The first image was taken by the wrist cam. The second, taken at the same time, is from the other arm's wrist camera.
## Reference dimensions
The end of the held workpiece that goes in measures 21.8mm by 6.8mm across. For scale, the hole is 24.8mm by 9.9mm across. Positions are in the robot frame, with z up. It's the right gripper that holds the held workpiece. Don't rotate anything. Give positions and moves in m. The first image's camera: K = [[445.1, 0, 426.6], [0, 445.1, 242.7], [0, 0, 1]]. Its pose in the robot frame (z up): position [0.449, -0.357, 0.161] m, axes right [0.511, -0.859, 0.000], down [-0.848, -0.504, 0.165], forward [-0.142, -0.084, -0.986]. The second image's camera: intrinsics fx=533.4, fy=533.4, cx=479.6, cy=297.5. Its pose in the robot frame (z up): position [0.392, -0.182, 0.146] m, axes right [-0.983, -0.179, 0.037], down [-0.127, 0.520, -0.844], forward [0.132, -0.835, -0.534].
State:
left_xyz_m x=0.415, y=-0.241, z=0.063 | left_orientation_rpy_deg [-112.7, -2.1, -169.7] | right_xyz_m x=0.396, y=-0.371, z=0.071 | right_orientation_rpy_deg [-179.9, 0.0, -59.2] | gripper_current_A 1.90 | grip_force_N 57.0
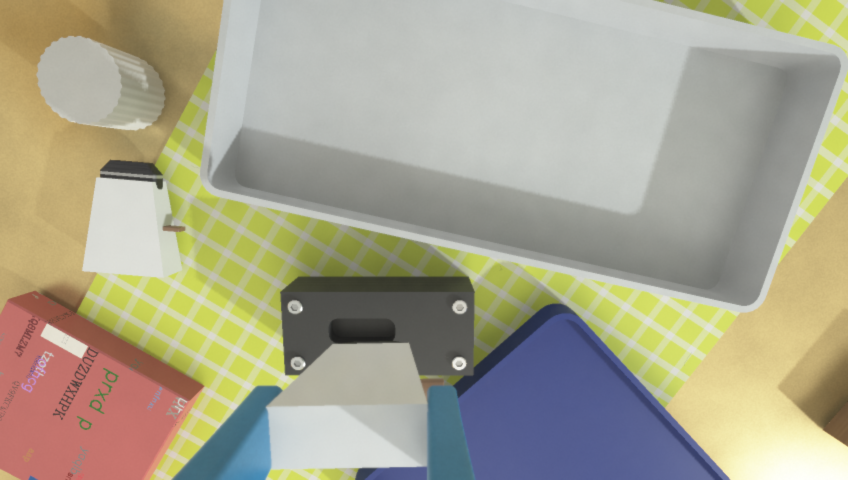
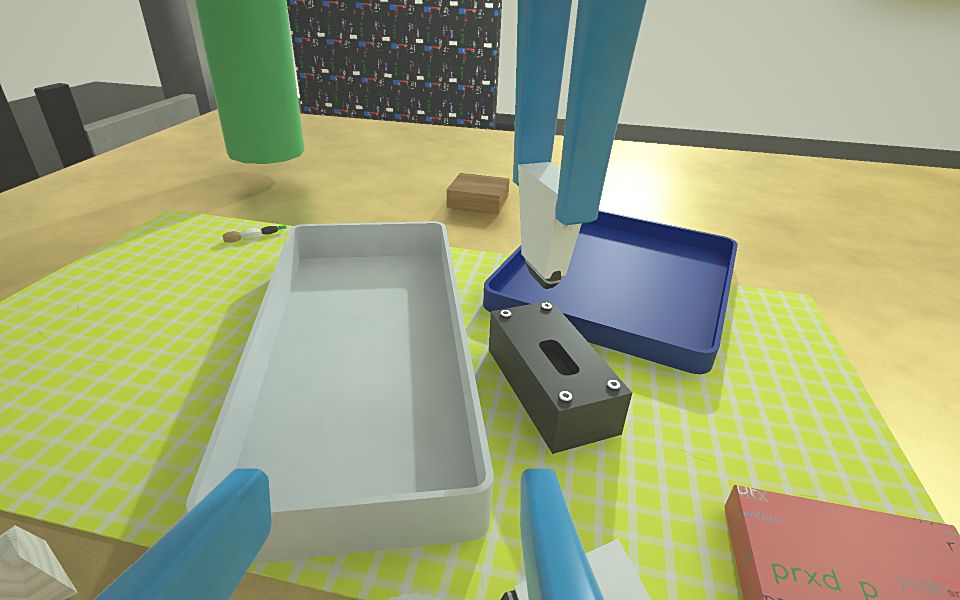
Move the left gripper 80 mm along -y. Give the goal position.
x=0.415, y=-0.321, z=0.063
